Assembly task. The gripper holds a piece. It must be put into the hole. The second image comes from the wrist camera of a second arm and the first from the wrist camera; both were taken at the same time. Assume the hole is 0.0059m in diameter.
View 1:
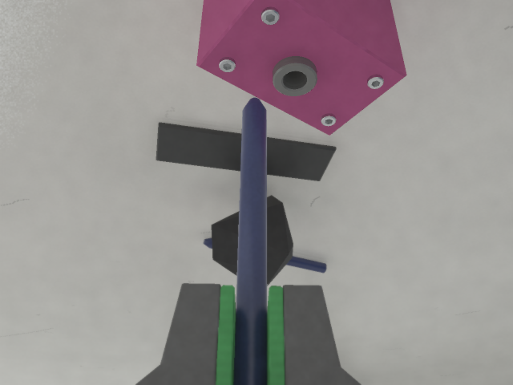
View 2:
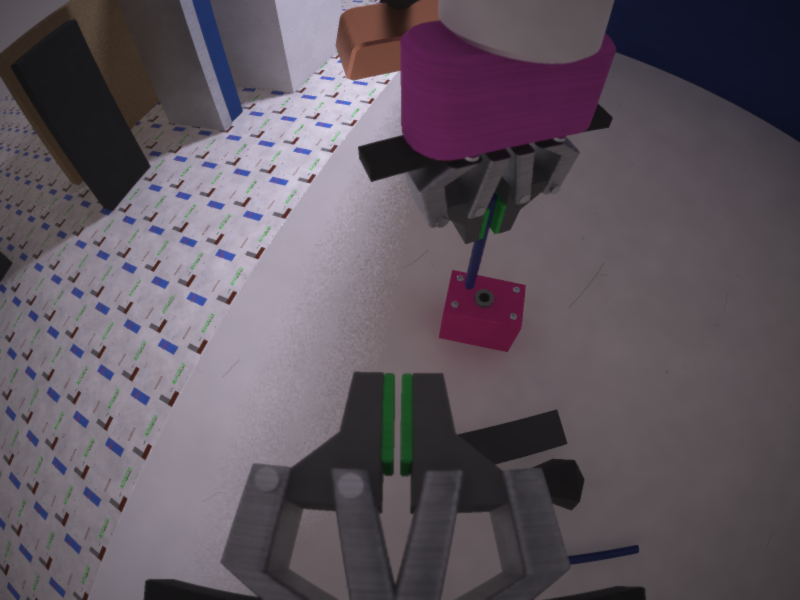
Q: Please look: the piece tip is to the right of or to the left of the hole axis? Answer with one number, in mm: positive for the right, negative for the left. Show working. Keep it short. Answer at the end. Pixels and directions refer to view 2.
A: Tip at (468, 287), hole at (484, 297)
Gap along the axis ≈ 10.5 mm
Pushed straight in, it lands at (466, 297)
Its miss has a component of 17.6 px to the left
Scale that way ≈ 1.83 px/mm
Offset = 17.6 / 1.83 = 9.6 mm
=> -9.6

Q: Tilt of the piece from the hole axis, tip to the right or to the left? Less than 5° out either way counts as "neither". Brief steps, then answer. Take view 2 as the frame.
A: Tip at (468, 287)
50 mm back along its center line: (483, 227)
If it were straight, that would be at (483, 227)
The difference has a component of 0.0 px to the right
At about 2.36 px/mm, that's 0.0 / 2.36 = 0.0 mm
Its rear end leans asin(0.0 / 50) = 0° that way
=> neither

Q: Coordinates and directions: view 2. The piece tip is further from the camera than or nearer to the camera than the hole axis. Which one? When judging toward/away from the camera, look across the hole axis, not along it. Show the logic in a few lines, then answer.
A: View 2: tip at (468, 287), hole at (484, 297)
View 1: tip at (254, 101), hole at (295, 81)
Let g be the gap along the axis, d the offset away from view 2's camera, and s the offset to the right in view 2
s ≈ -9.6 mm
In view 2 it looks 1.9 mm out along the axis: 0.52 g + 0.85 d + 0.03 s = 1.9
In view 1 it looks 3.9 mm out along the axis: 0.69 g - 0.49 d + 0.53 s = 3.9
Solving: g = 10.4 mm, d = -3.8 mm
=> nearer
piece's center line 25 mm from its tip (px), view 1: (253, 192)
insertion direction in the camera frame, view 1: [0.01, -0.82, 0.57]
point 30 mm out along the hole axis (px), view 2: (494, 266)
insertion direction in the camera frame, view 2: [0.01, 0.49, 0.87]
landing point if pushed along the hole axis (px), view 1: (255, 69)

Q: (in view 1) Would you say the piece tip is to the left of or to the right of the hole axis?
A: left

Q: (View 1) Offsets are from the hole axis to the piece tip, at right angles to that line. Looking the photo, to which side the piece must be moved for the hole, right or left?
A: Right
